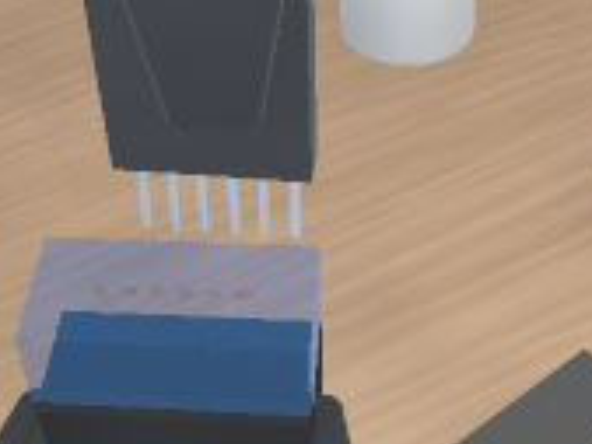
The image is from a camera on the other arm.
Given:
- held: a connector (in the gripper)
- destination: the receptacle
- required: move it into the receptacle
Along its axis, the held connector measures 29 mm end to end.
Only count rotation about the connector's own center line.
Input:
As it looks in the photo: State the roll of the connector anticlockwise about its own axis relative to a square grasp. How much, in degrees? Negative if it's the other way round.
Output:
-10
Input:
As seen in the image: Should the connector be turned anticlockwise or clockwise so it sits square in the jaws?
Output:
Anticlockwise
